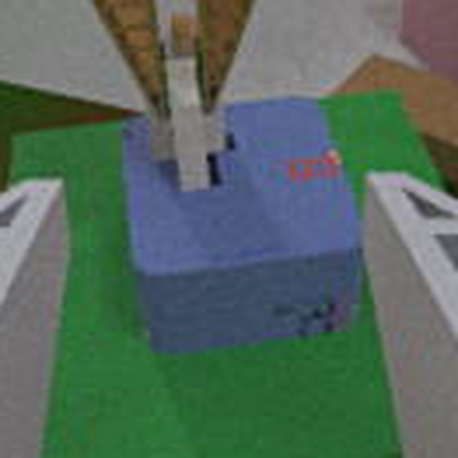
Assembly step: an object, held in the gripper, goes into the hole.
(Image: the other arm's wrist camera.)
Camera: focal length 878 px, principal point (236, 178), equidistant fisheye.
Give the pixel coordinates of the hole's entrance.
(200, 160)

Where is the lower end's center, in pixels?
(191, 164)

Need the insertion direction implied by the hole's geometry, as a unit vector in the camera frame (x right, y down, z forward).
[0.03, 0.75, 0.67]

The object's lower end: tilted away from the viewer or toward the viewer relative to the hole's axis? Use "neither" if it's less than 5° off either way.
neither

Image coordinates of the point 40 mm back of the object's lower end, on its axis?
(182, 83)

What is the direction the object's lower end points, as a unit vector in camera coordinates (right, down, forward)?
[0.06, 0.73, 0.69]

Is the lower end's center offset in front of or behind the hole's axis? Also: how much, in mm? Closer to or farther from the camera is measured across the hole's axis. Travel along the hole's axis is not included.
in front, 2.5 mm

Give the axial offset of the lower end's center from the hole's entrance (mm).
0.6 mm

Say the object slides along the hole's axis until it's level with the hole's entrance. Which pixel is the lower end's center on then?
(191, 165)

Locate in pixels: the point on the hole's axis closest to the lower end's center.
(200, 159)

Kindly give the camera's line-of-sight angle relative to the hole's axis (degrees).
50°
